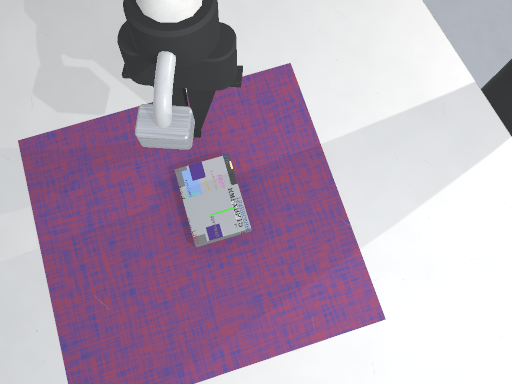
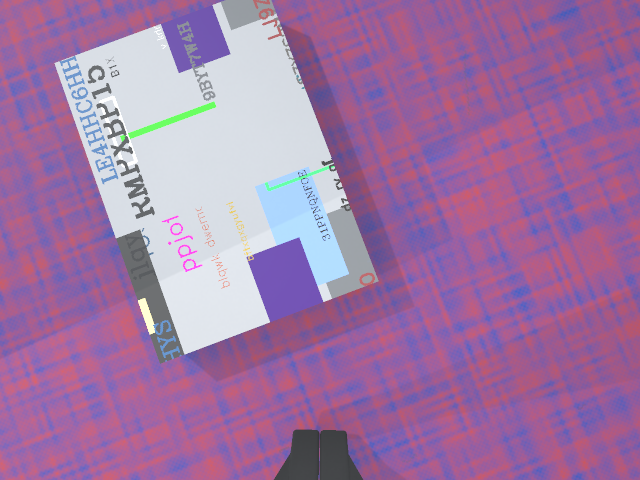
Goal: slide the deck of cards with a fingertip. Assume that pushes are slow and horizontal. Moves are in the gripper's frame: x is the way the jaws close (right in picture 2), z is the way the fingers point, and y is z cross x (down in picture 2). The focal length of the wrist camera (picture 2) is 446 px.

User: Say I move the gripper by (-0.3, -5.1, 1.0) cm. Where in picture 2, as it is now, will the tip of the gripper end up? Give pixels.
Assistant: (311, 255)

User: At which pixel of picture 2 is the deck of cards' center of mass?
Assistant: (221, 176)

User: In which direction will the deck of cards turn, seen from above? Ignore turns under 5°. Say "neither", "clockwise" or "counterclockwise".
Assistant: counterclockwise
